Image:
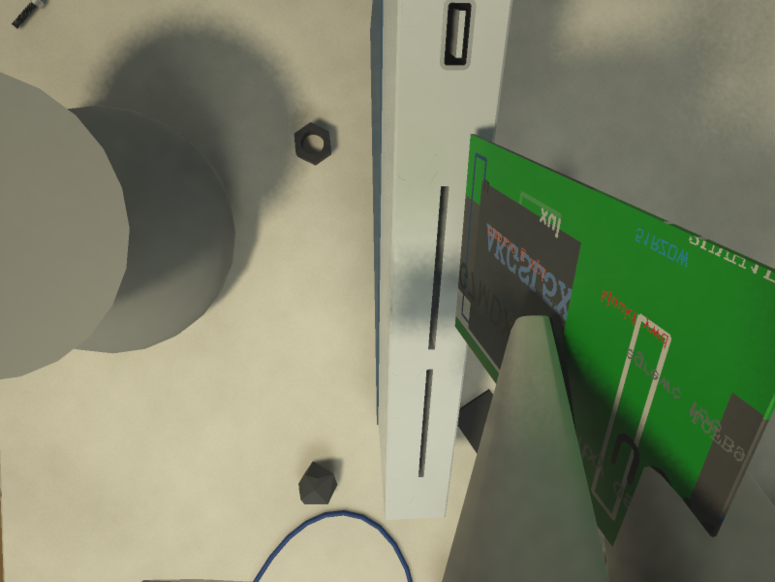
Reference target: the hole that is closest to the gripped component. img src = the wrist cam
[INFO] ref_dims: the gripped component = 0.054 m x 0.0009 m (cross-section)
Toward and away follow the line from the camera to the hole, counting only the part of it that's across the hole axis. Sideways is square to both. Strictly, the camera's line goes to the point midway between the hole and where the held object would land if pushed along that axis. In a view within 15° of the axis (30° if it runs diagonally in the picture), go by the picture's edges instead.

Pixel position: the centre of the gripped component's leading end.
[463, 238]
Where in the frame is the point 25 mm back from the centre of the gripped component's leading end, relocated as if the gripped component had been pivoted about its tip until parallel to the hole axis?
[484, 288]
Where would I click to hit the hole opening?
[437, 276]
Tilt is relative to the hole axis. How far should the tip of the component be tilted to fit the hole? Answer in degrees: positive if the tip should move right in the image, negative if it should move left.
+11.5°
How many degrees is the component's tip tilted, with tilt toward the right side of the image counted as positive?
-11.5°
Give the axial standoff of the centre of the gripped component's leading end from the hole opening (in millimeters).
7.6
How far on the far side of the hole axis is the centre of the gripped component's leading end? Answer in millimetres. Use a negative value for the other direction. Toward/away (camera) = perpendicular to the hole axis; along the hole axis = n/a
-13.1
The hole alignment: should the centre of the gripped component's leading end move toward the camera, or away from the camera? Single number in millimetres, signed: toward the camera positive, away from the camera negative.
-13.1
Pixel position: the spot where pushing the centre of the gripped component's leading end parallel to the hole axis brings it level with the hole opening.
[458, 226]
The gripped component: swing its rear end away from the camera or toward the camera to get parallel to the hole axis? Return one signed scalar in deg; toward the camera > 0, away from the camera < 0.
-1.1
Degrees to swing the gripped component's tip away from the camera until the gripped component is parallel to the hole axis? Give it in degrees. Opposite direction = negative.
-1.1
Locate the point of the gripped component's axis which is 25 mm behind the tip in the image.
[505, 278]
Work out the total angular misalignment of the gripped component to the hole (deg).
11.6
